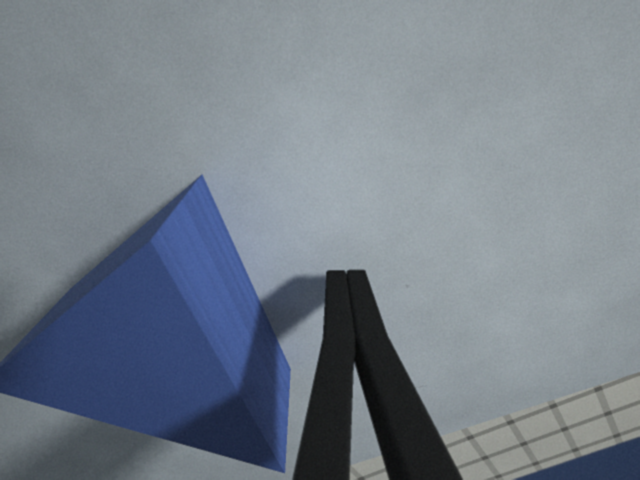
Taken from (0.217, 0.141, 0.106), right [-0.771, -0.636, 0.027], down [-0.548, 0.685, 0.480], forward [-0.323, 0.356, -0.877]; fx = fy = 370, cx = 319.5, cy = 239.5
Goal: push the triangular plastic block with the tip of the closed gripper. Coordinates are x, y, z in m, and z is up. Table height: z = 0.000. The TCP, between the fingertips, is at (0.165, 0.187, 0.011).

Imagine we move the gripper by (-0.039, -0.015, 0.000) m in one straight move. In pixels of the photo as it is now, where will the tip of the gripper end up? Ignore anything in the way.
(462, 314)

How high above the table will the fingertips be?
0.011 m

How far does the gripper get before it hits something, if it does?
All the way

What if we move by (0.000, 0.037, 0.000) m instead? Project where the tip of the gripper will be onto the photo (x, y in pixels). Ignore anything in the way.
(276, 351)
